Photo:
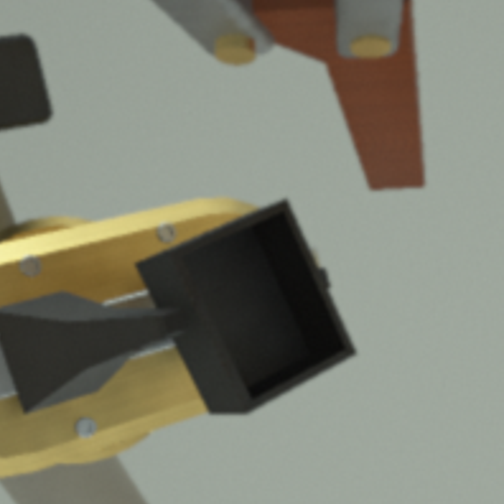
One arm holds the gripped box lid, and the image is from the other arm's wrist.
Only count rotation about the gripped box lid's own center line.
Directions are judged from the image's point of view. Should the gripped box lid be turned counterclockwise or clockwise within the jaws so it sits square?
clockwise
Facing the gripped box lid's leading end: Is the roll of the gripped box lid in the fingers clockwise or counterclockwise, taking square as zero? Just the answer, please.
counterclockwise
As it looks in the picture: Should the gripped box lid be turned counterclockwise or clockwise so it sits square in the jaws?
clockwise
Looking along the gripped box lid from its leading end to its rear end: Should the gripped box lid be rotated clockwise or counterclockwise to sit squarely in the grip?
clockwise
